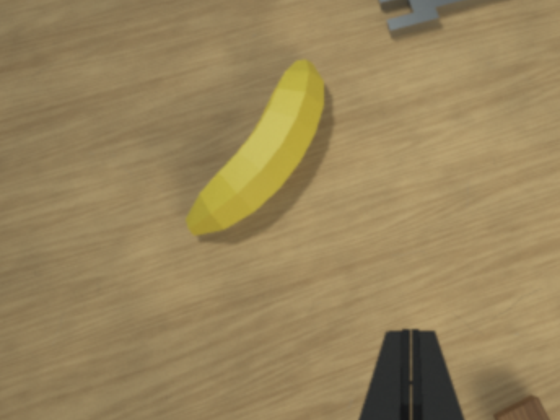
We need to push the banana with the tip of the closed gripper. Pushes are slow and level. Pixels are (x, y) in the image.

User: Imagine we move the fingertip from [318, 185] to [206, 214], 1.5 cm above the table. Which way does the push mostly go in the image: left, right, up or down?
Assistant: left

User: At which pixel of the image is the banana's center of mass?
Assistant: [269, 145]

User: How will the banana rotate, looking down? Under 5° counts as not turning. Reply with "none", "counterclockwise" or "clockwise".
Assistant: clockwise
